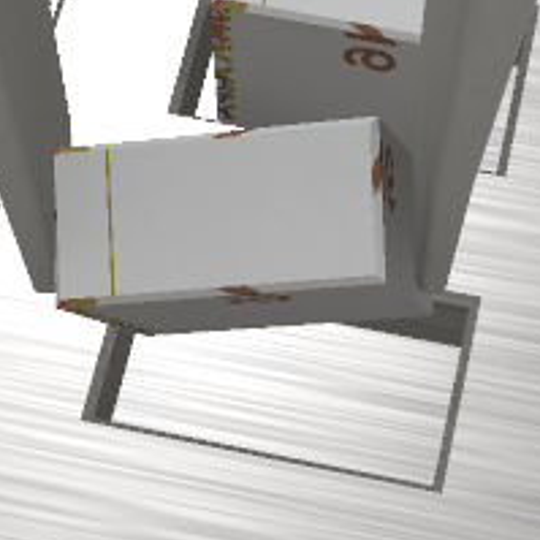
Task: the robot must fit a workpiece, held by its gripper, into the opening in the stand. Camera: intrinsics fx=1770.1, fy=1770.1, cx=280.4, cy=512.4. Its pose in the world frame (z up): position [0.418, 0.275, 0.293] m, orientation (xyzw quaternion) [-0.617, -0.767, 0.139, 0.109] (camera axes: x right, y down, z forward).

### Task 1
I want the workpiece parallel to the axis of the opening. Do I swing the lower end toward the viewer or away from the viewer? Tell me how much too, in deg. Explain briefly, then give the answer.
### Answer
Lower end at [285, 256]
20 mm back along its center line: [218, 217]
If it were straight, that would be at [285, 120]
The difference has a component of 82.8 px toward the viewer
At about 12.29 px/mm, that's 82.8 / 12.29 = 6.7 mm
Its top leans asin(6.7 / 20) = 20° that way, so its lower end points away from the viewer
So: toward, 20°

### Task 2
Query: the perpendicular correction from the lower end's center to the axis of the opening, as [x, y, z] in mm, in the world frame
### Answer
[3.7, 0.6, 0.0]

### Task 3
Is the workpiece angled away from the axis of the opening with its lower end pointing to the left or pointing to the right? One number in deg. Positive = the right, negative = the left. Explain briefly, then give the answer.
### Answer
Lower end at [285, 256]
20 mm back along its center line: [218, 217]
If it were straight, that would be at [285, 120]
The difference has a component of 67.2 px to the left
At about 14.12 px/mm, that's 67.2 / 14.12 = 4.8 mm
Its top leans asin(4.8 / 20) = 14° that way, so its lower end points to the right
So: 14

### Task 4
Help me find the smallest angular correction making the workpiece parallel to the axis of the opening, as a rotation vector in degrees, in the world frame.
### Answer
[-9, -22, 0]

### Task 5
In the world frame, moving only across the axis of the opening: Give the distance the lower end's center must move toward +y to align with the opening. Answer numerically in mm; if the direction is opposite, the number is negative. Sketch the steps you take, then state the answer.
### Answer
Move to the right ≈ -0.2 mm, along [-0.22, 0.98, 0.00]
Move away from the viewer ≈ -3.8 mm, along [-0.98, -0.22, 0.00]
y: -0.2 × 0.98 + -3.8 × -0.22 = 0.6 mm
So: 0.6

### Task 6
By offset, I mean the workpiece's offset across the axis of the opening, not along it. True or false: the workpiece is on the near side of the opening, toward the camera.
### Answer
False

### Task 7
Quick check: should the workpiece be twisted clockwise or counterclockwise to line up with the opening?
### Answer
clockwise

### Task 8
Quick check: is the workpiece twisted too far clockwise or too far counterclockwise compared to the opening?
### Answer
counterclockwise

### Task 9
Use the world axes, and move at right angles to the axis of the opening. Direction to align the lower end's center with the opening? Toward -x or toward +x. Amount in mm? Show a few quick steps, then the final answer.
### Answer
Move to the right ≈ -0.2 mm, along [-0.22, 0.98, 0.00]
Move away from the viewer ≈ -3.8 mm, along [-0.98, -0.22, 0.00]
x: -0.2 × -0.22 + -3.8 × -0.98 = 3.8 mm
So: +x, 3.8 mm

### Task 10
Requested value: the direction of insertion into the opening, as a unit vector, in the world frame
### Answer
[0.00, 0.00, -1.00]

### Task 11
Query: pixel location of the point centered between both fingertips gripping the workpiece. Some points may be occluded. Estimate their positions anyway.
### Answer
[240, 210]

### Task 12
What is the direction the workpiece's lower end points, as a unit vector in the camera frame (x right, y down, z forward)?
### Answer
[0.24, 0.00, 0.97]

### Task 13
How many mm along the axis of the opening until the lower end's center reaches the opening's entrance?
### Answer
11.2 mm

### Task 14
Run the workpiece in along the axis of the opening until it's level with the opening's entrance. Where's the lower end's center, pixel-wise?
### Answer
[285, 318]
